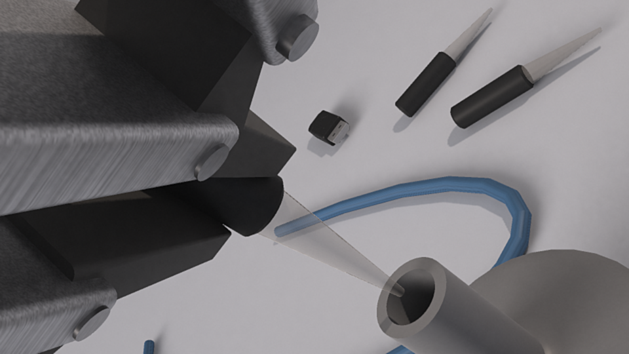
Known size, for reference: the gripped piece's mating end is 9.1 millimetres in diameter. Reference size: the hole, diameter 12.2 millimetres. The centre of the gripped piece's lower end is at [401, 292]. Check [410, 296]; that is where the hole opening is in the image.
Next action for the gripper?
Swing the gripped piece's tail end 3 degrees toward the top of the picture and 3 degrees nearer to the camera, pivoting on its tip. Then slide it straight in.
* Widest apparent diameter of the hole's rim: 62 px
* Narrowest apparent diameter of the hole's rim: 41 px
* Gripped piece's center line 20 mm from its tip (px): [324, 244]
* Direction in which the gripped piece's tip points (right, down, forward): [0.76, 0.51, 0.40]
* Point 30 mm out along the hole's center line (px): [299, 217]
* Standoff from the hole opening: 1.8 mm
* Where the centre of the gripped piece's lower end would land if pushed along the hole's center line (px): [407, 296]
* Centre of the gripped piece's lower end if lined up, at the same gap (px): [403, 292]
